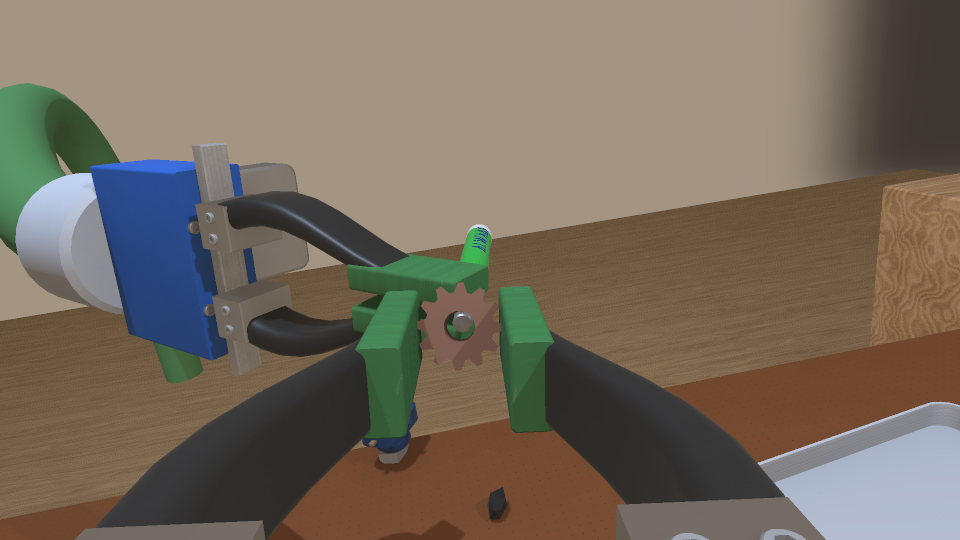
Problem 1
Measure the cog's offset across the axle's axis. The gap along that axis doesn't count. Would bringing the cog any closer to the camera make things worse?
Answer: Yes

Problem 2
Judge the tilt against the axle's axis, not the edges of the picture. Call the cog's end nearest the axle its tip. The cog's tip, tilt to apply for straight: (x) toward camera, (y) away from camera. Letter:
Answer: x

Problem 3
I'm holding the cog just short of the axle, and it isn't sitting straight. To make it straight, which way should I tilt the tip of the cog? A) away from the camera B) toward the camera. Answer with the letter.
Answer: B
